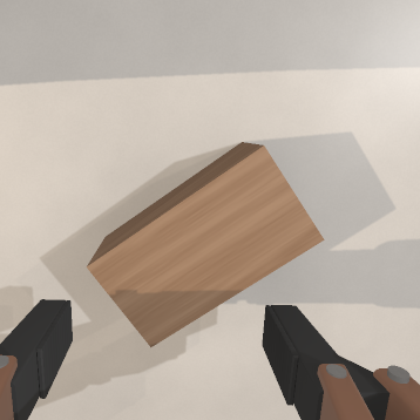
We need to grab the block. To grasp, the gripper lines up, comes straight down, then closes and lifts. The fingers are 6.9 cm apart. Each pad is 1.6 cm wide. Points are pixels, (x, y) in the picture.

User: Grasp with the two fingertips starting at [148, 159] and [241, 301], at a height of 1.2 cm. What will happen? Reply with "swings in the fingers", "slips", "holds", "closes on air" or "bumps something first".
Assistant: holds
